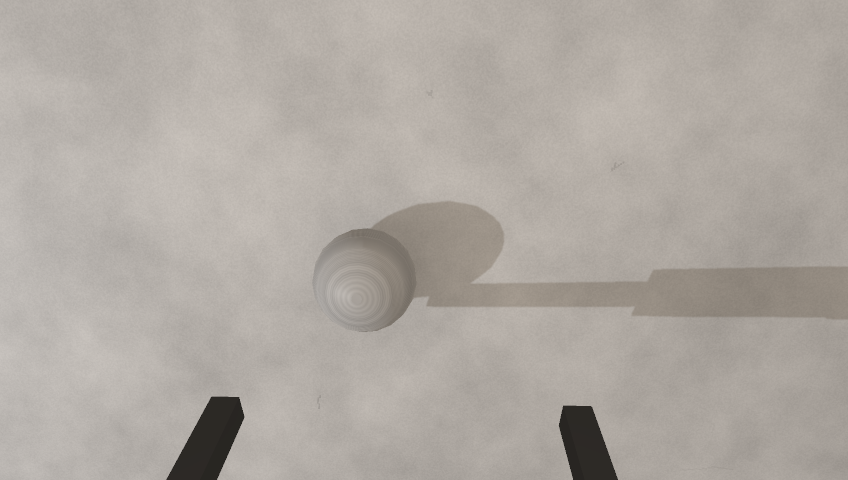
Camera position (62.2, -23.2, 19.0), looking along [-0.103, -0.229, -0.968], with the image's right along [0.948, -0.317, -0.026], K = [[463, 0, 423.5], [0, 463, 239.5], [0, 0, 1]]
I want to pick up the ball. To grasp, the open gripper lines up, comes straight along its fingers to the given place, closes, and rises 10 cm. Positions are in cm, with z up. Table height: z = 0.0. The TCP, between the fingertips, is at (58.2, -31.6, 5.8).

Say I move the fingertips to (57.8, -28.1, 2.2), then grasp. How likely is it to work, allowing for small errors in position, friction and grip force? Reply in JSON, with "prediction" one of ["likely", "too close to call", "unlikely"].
{"prediction": "likely"}

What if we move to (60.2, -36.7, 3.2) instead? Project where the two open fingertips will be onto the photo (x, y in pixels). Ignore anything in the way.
(363, 460) and (622, 468)

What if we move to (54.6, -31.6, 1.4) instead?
(206, 367) and (450, 373)

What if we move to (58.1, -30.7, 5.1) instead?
(238, 373) and (545, 381)

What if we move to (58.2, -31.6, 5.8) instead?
(241, 406) and (559, 414)
